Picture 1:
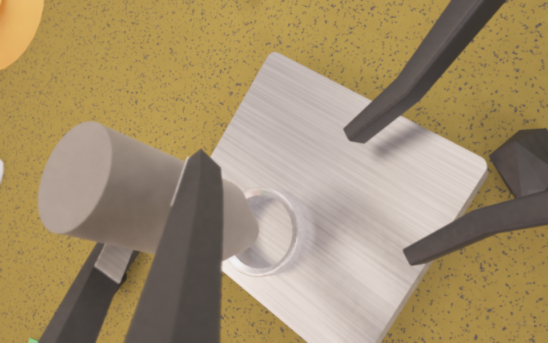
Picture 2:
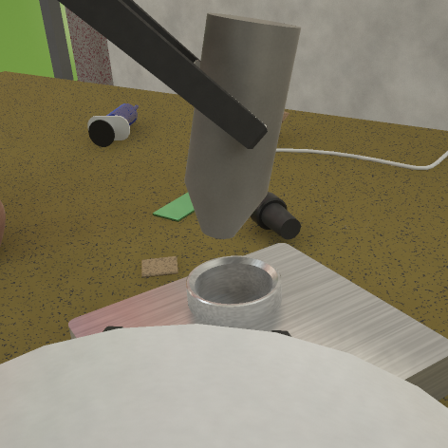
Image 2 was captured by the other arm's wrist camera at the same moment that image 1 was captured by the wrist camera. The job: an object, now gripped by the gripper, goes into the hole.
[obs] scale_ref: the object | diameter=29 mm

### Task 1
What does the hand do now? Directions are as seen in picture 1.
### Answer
Swing the object's tail end 9 degrees down in the image and 9 degrees closer to the camera, pivoting on its tip. Move the object 8 mm farther from the camera. Then slide it straight in.
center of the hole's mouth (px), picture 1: [256, 231]
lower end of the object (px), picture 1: [245, 232]
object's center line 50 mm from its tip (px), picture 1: [138, 197]
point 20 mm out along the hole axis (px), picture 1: [232, 229]
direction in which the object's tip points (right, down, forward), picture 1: [0.56, 0.30, 0.78]
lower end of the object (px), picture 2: [218, 231]
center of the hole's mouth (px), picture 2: [233, 278]
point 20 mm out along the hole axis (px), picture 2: [230, 233]
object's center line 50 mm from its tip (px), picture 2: [242, 90]
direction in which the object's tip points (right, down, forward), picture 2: [-0.14, 0.89, 0.43]
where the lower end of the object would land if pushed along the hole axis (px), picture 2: [222, 289]
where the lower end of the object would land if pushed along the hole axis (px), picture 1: [274, 233]
